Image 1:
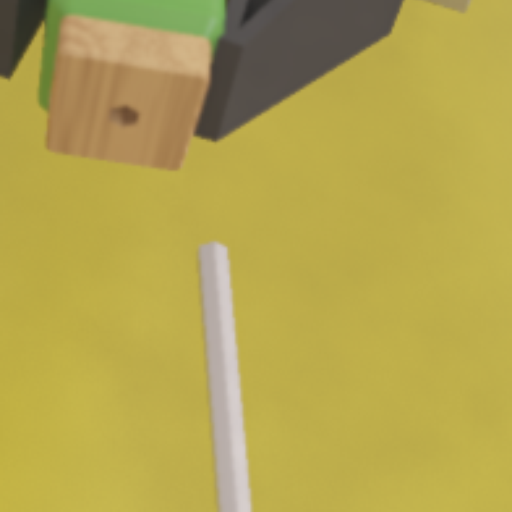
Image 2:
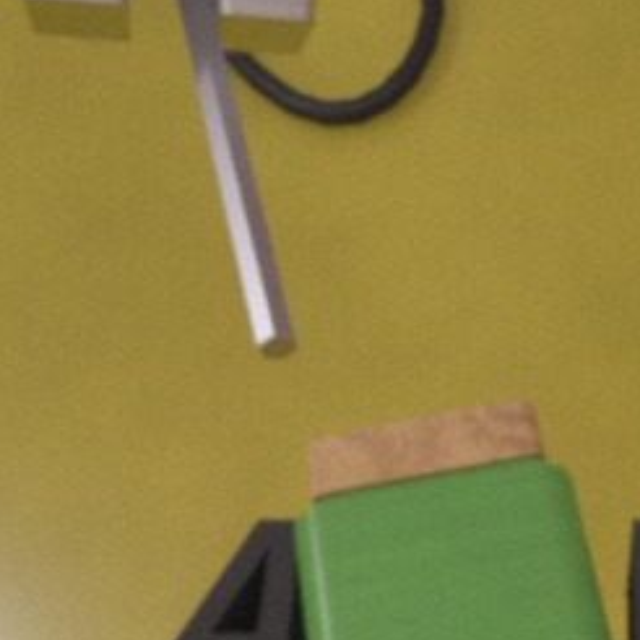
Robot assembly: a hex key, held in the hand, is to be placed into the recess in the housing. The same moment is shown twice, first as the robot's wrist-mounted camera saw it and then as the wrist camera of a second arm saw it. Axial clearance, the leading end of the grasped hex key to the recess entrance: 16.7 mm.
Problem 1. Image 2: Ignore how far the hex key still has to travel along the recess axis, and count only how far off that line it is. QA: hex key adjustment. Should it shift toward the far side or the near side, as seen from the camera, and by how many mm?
Near side, 1 mm
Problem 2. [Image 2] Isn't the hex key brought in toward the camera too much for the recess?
No
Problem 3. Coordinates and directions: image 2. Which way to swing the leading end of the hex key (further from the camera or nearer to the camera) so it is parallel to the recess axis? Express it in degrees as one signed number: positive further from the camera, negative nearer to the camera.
-2
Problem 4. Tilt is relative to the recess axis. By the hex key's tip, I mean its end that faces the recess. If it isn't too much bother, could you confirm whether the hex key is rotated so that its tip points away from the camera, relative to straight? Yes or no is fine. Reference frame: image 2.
Yes
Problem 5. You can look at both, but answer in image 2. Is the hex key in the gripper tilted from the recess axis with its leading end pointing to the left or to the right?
Right
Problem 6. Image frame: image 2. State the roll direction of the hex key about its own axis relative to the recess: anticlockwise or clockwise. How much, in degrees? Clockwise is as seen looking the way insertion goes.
1° anticlockwise
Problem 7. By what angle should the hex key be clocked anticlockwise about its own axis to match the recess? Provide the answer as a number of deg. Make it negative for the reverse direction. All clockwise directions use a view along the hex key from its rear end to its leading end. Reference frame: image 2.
-1
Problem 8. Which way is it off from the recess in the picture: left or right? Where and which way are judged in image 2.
Left
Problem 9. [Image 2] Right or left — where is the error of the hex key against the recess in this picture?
Left
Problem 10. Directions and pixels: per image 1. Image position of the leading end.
x=211, y=250
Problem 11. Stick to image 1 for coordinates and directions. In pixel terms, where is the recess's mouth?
x=123, y=116
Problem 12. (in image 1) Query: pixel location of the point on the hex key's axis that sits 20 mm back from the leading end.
x=224, y=405
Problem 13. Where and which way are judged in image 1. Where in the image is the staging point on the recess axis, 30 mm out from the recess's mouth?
x=109, y=338
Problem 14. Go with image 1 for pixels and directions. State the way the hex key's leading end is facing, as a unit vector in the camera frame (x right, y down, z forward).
[-0.06, -0.90, 0.44]
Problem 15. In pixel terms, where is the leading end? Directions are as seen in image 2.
x=278, y=348
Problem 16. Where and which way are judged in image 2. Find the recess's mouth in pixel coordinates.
x=433, y=482
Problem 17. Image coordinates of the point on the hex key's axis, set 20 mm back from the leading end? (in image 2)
x=237, y=180
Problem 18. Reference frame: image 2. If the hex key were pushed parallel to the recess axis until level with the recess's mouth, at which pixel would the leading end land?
x=297, y=509
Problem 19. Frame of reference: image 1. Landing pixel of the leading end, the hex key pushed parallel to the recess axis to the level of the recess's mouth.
x=214, y=131
